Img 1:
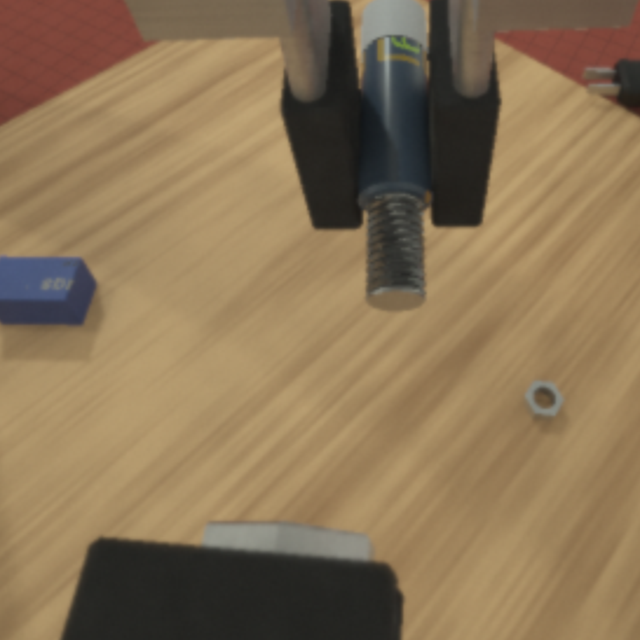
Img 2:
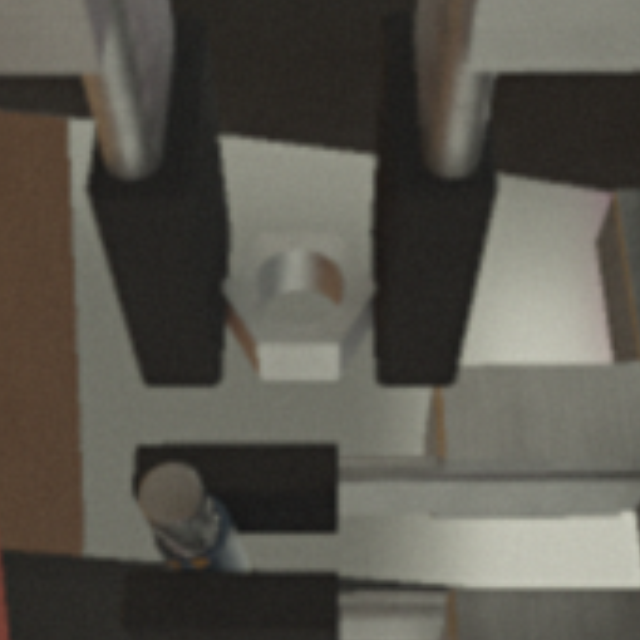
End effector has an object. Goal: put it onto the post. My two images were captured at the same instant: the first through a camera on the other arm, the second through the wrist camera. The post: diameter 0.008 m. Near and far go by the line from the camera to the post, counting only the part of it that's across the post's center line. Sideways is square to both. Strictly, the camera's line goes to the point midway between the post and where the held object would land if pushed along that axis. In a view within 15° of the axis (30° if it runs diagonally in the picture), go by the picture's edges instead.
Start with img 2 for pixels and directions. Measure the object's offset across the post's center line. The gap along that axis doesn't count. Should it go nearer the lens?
Yes
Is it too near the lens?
No
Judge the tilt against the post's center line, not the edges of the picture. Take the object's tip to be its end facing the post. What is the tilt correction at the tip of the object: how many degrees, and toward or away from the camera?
3° away from the camera
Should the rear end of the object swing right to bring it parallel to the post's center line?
No
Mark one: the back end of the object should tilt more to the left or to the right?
left
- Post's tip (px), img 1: (395, 301)
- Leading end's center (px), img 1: (295, 533)
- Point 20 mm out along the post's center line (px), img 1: (397, 474)
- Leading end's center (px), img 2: (300, 325)
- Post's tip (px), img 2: (169, 493)
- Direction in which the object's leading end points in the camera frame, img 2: [0.02, 0.53, 0.85]
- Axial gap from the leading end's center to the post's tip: 26.5 mm
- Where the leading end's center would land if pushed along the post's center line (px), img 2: (318, 428)
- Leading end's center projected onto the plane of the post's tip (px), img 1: (314, 240)
